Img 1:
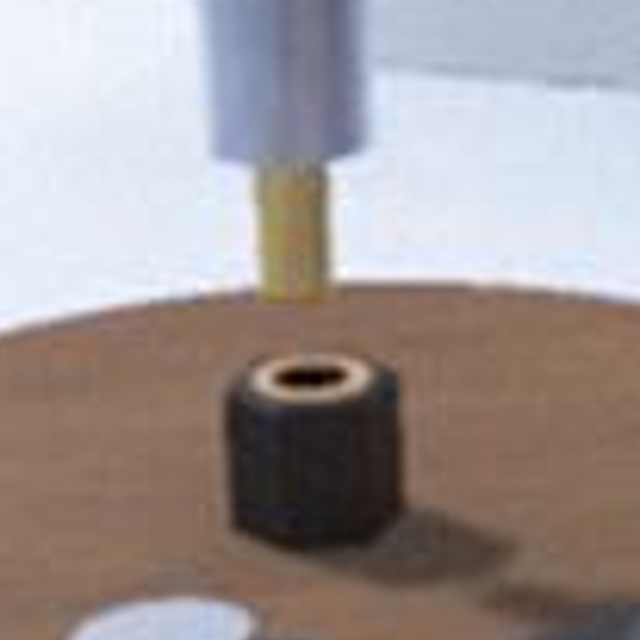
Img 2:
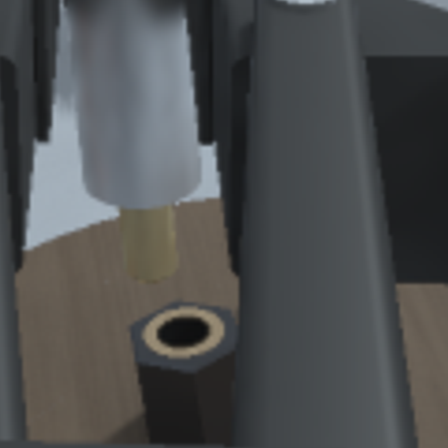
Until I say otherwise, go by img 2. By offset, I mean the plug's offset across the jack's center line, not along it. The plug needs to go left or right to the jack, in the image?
Right

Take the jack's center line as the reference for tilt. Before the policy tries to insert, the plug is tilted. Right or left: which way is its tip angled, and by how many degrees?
Left, 4 degrees

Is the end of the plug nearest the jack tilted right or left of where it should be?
left

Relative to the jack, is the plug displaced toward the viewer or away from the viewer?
Away from the viewer
